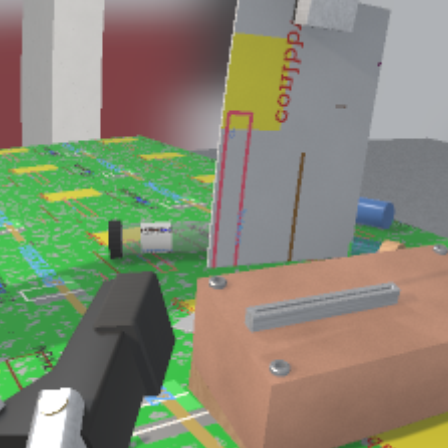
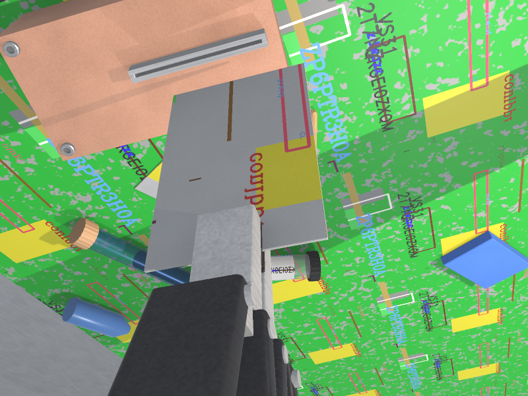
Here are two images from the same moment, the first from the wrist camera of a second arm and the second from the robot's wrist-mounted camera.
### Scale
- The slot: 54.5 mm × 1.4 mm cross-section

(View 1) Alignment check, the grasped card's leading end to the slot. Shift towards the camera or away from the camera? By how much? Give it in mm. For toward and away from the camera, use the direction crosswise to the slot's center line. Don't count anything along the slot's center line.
Away, 0.7 mm
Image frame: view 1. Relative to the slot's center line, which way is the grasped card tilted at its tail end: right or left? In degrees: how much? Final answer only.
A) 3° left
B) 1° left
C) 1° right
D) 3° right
A
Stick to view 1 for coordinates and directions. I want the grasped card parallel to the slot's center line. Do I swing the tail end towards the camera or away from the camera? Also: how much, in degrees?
Towards, 12°
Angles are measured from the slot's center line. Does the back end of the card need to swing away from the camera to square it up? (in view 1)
No
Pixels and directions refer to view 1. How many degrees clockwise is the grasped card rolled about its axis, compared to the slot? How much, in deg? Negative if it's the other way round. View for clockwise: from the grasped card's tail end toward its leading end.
-1
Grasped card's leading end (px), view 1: (282, 261)
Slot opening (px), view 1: (327, 298)
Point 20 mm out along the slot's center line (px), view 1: (338, 247)
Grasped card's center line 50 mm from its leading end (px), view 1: (302, 110)
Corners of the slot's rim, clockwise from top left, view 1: (257, 309), (389, 286), (391, 288), (258, 311)
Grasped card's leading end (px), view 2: (237, 80)
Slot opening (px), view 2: (197, 58)
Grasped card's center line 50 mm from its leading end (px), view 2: (235, 167)
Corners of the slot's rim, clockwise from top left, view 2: (136, 74), (259, 39), (259, 43), (137, 77)
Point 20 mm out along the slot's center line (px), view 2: (193, 77)
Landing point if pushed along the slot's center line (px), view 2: (237, 69)
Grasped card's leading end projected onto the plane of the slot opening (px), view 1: (278, 290)
